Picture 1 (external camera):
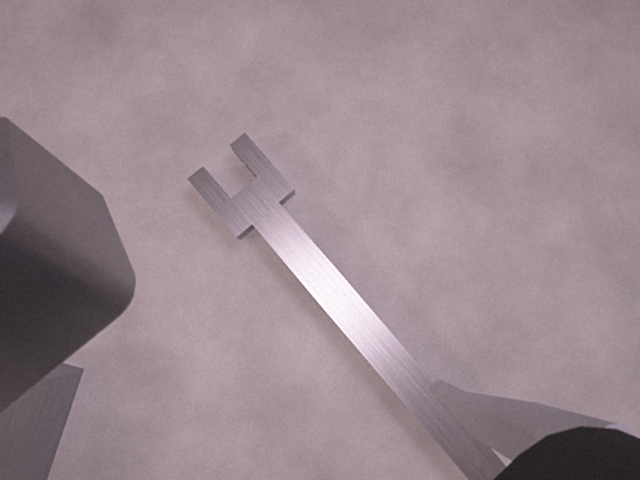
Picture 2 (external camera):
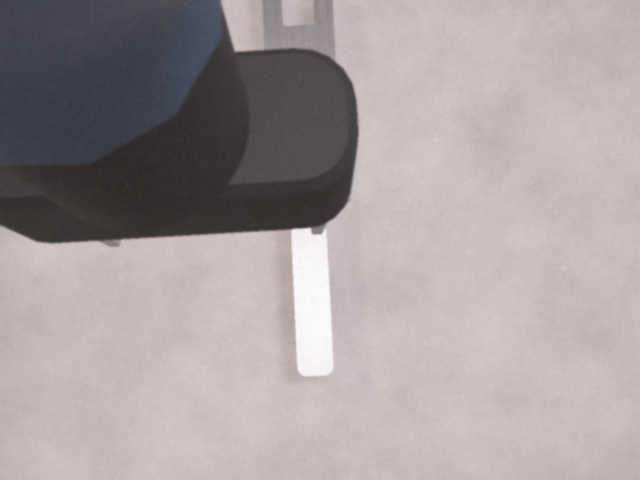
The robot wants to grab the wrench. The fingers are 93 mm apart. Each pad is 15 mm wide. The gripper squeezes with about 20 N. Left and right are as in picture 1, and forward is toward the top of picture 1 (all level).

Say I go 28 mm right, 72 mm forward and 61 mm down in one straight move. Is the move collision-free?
Yes.
